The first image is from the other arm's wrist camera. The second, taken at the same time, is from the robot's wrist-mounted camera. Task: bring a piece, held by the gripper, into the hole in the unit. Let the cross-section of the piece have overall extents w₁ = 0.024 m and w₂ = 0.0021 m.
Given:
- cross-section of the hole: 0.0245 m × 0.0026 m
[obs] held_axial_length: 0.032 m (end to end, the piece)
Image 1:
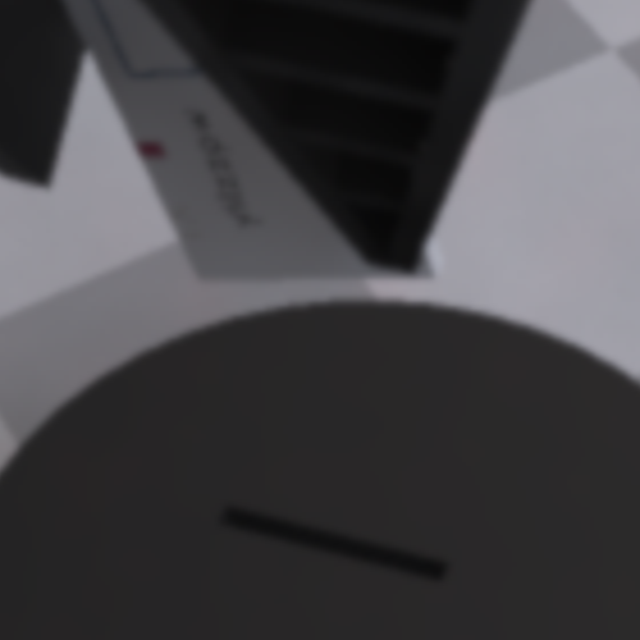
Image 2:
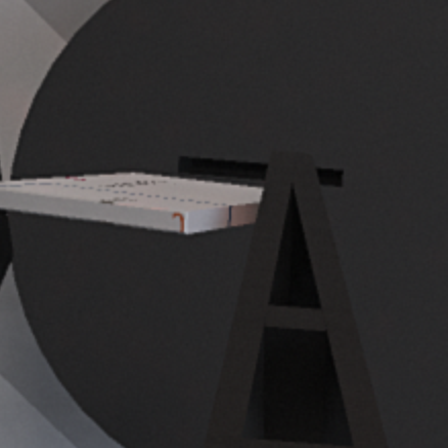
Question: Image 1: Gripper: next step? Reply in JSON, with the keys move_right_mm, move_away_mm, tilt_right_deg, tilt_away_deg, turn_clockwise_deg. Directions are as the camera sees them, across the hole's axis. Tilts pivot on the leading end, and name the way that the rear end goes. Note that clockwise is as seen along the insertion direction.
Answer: {"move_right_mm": -0.2, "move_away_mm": -0.9, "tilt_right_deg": 16, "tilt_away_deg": -8, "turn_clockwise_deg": 0}
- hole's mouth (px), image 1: (332, 543)
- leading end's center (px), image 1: (319, 273)
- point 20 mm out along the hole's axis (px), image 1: (325, 416)
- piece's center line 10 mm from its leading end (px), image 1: (281, 185)
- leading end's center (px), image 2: (223, 192)
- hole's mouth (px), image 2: (260, 171)
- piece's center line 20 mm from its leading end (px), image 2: (137, 201)
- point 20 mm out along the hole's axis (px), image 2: (243, 184)
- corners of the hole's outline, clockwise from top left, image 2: (178, 155), (343, 169), (342, 187), (177, 173)
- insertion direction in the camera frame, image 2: [-0.01, -0.14, 0.99]
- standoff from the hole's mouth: 38.4 mm
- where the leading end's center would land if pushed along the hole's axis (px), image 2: (260, 165)
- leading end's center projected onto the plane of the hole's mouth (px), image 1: (334, 535)
